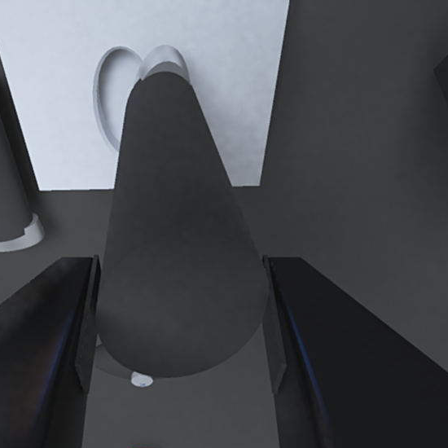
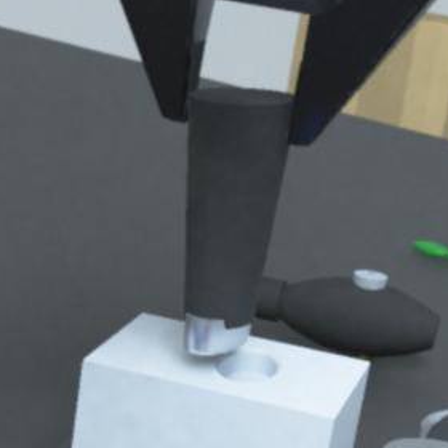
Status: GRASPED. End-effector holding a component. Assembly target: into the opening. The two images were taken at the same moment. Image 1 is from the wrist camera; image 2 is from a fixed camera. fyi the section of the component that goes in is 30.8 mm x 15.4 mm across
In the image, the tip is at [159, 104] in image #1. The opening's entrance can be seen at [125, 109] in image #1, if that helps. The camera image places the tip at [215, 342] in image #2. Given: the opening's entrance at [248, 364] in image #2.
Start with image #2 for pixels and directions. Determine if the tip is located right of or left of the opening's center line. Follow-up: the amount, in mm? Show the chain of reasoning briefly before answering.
Tip at [215, 342], opening at [248, 364]
Gap along the axis ≈ 5.9 mm
Pushed straight in, it lands at [212, 361]
Its miss has a component of 36.0 px left
Scale that way ≈ 3.55 px/mm
Offset = 36.0 / 3.55 = 10.1 mm
Answer: left, 10.1 mm

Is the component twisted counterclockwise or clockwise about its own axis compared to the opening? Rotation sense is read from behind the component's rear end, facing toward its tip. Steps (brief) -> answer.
Across its tip, its midline runs from [192, 336] to [239, 347]
Matched to the opening, that would run from [191, 337] to [241, 346]
So it's rolled about 8° clockwise
Answer: clockwise

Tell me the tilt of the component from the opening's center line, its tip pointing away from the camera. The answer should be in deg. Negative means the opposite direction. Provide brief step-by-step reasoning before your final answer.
If it were straight, the component would be seen about 72° from end-on
It's seen about 73° from end-on
Its rear end leans 73 - 72 = 1° away from the camera, so its tip points towards the camera
Answer: -1

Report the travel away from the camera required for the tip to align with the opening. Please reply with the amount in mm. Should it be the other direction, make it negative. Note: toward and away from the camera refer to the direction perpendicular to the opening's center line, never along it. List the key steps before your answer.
Image #2: tip at [215, 342], opening at [248, 364]
Image #1: tip at [159, 104], opening at [125, 109]
Let g be the gap along the axis, d the offset away from image #2's camera, and s the offset to the right in image #2
s ≈ -10.1 mm
In image #2 it looks 4.9 mm out along the axis: 0.95 g + 0.32 d = 4.9
In image #1 it looks -2.5 mm out along the axis: 0.47 g + 0.82 d + 0.33 s = -2.5
Solving: g = 6.0 mm, d = -2.4 mm
Answer: 2.4

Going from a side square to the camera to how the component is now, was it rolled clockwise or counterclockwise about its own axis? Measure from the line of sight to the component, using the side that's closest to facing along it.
clockwise

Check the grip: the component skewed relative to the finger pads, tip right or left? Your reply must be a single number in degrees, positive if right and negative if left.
5

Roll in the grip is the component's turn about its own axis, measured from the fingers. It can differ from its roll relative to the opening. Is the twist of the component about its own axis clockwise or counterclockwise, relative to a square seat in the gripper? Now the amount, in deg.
clockwise, 8°

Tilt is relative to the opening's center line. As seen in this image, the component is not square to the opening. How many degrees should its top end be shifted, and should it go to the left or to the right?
2 degrees, to the right

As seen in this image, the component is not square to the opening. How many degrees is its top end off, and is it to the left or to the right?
2 degrees, to the left

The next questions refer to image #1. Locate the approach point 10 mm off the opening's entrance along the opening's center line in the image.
[124, 129]

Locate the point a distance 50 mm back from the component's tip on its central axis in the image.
[173, 237]

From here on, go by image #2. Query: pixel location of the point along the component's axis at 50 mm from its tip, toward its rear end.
[236, 167]

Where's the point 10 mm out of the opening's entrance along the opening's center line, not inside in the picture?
[254, 331]

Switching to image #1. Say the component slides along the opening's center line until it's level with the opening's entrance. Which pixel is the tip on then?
[159, 93]
